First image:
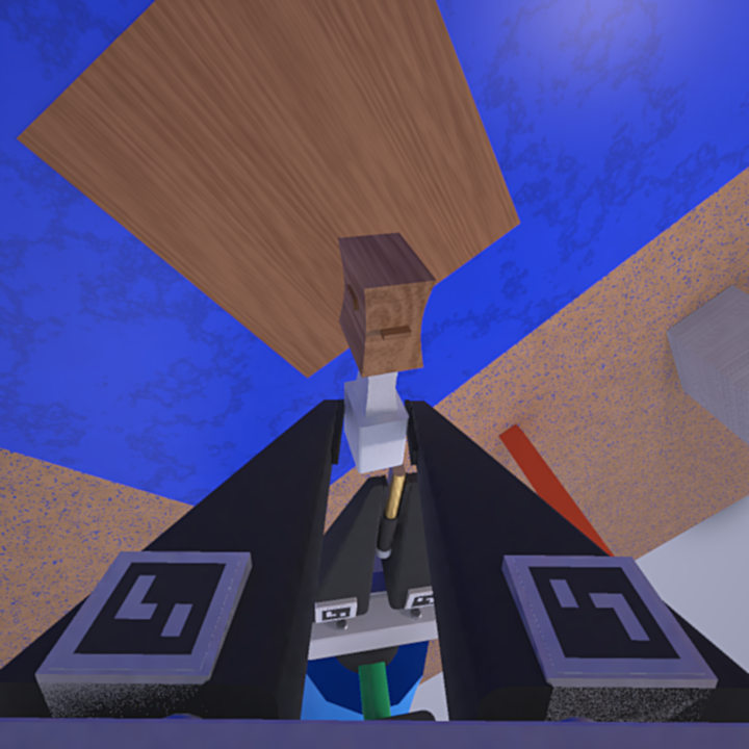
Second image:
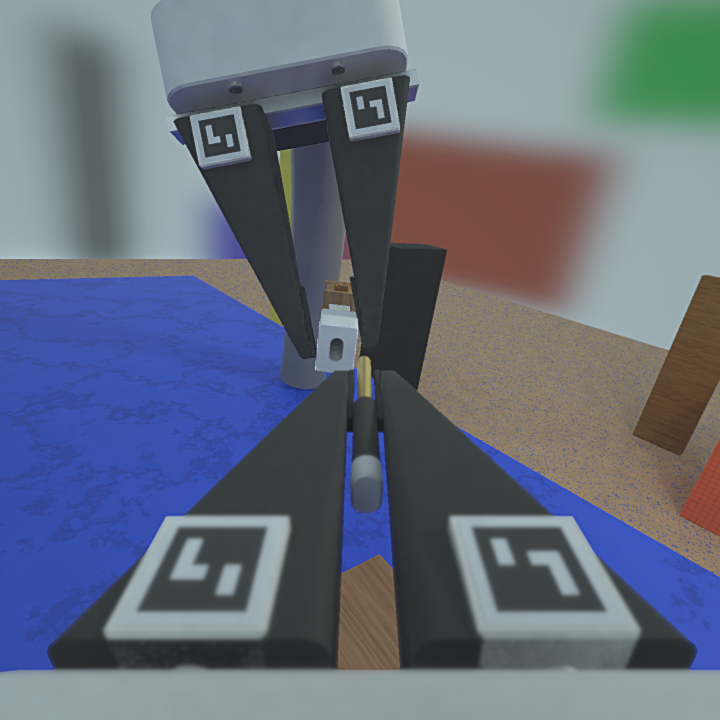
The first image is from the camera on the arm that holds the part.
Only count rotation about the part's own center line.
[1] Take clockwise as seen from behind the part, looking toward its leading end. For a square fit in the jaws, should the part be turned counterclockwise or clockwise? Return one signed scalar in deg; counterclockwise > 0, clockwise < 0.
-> -17
